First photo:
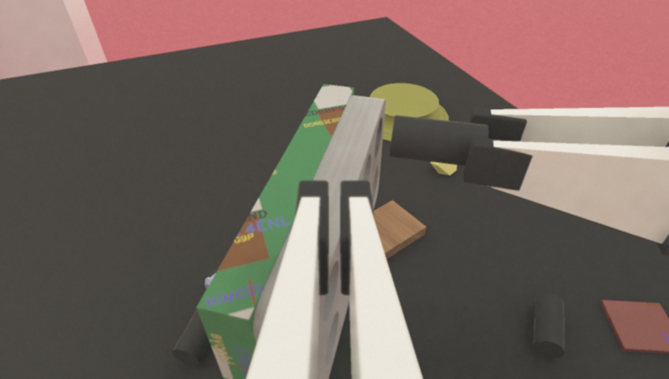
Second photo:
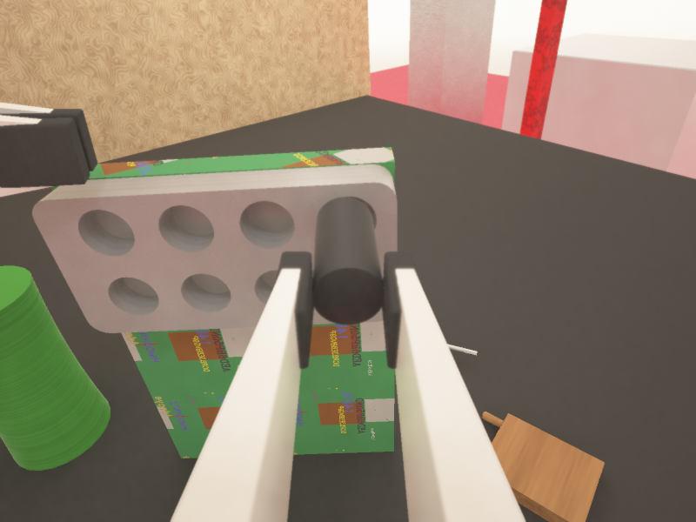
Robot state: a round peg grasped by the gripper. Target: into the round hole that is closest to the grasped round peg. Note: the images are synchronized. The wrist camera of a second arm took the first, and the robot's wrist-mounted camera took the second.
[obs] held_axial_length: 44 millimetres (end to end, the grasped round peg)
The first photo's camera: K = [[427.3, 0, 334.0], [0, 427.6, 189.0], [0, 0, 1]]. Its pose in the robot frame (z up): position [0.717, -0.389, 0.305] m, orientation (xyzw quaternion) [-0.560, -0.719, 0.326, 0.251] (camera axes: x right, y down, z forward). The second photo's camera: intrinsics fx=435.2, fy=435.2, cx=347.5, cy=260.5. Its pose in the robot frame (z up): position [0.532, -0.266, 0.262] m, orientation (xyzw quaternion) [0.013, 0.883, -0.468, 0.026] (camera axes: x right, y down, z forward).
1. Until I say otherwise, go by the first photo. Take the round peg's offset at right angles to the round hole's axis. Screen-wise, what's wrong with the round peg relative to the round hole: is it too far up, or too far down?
It's too far up on the screen.
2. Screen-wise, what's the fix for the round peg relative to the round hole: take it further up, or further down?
Take it further down on the screen.
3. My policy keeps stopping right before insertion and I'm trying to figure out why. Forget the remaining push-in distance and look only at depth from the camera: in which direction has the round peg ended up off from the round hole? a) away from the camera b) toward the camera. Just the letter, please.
b
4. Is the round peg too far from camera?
No
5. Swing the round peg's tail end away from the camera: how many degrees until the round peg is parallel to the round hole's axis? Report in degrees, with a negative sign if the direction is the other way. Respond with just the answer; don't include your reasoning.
-2
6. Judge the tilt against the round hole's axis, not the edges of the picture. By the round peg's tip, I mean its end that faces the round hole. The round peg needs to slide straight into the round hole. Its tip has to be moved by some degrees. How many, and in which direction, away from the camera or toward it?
2 degrees, away from the camera.
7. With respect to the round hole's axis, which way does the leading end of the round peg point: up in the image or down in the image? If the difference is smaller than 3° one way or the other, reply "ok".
ok
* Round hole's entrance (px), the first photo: (378, 138)
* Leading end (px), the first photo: (392, 136)
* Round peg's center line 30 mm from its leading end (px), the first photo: (454, 143)
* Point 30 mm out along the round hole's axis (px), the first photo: (438, 146)
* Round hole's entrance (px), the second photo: (349, 221)
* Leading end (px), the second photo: (344, 222)
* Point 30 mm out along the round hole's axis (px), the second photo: (349, 266)
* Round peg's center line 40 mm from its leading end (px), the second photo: (348, 290)
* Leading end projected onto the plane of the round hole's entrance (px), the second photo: (344, 213)
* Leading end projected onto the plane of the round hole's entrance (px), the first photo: (378, 134)
